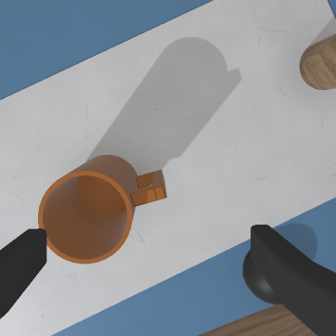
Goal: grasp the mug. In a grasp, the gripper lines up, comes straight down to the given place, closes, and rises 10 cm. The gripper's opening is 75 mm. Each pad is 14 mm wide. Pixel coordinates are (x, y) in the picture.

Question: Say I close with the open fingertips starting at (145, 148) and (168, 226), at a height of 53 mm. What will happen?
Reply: It's held firmly, and lifts cleanly.
